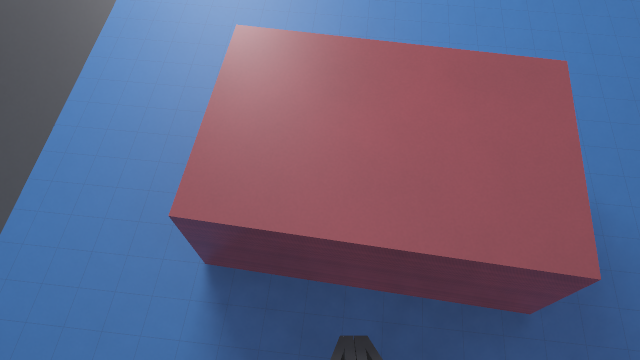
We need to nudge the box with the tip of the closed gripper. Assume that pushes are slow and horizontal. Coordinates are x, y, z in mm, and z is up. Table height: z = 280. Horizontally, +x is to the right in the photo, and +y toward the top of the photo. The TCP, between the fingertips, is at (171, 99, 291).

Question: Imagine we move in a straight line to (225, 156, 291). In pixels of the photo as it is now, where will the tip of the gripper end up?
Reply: (486, 197)

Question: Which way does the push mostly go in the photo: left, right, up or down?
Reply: up

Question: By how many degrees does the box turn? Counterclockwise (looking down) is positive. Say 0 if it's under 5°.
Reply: 32
